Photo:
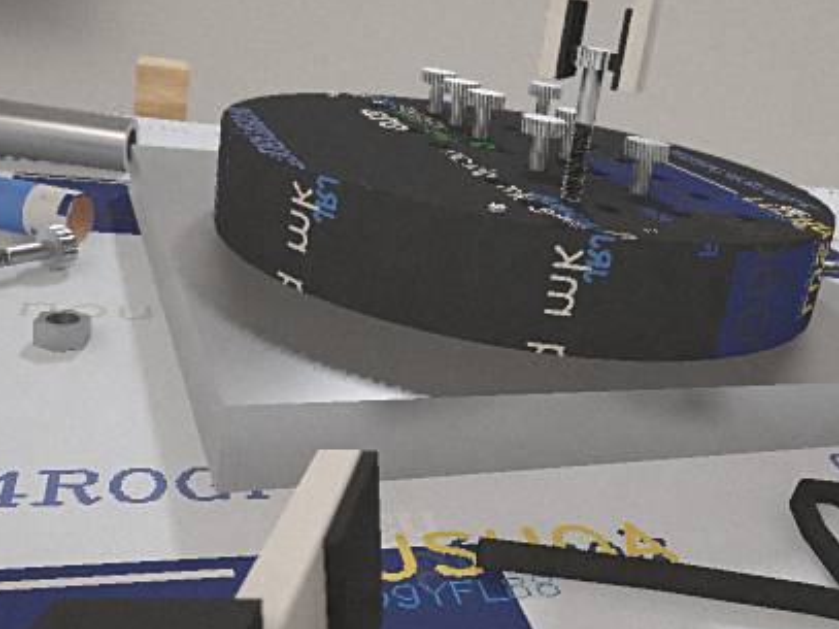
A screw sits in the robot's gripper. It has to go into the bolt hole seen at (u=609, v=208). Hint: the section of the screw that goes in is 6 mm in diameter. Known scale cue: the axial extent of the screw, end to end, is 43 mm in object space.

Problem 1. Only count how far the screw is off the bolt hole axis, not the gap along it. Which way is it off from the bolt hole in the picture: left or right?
Left
